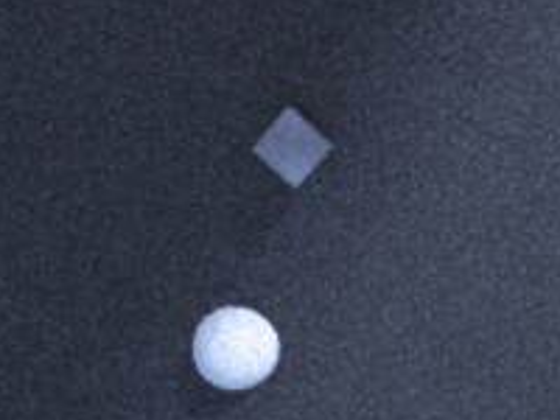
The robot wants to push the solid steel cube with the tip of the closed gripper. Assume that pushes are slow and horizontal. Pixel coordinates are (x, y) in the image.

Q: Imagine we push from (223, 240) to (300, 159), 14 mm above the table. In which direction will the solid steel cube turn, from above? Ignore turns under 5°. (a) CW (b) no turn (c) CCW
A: c
